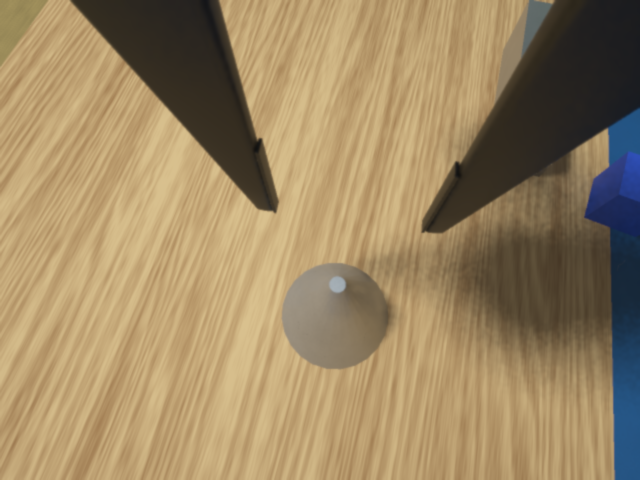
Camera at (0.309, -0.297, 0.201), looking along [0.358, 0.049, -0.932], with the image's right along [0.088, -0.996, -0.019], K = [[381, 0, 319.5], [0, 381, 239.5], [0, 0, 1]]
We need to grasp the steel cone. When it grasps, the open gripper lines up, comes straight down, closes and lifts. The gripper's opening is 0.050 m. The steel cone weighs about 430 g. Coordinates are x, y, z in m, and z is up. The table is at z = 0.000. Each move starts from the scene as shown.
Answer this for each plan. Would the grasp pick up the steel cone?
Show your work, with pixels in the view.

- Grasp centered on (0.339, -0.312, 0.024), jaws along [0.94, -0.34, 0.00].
Open fingertips: (345, 371) and (387, 271)
Their height above the table: 0.024 m
Way in: clear.
The fingers overlap it by 0.010 m from their tips.
They meet a corner or a slope.
That's too steep for friction to hold.
Answer: No

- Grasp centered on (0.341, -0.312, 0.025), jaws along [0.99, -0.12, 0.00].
Open fingertips: (356, 372) and (374, 264)
Their height above the table: 0.025 m
Way in: clear.
The fingers overlap it by 0.013 m from their tips.
They meet a corner or a slope.
That's too steep for friction to hold.
Answer: No
